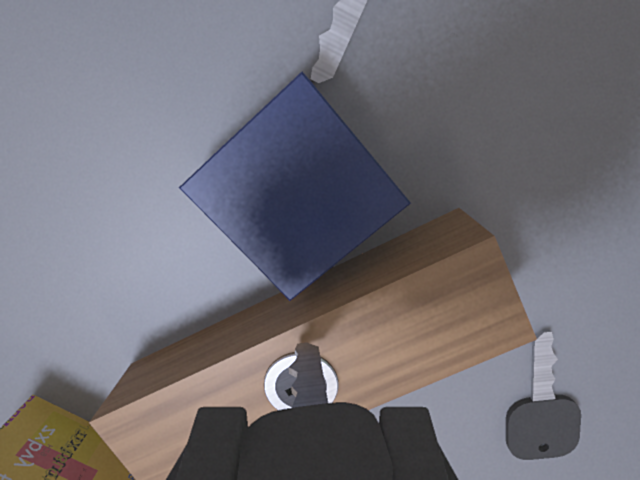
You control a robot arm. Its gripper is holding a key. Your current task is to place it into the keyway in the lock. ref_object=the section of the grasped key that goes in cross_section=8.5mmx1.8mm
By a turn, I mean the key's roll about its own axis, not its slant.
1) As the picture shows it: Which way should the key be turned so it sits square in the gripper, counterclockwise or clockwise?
Clockwise
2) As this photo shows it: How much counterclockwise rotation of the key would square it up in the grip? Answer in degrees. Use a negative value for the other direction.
-4.9
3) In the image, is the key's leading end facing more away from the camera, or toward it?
Away
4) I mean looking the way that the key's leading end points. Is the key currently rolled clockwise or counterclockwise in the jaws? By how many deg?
Counterclockwise, 4.9°
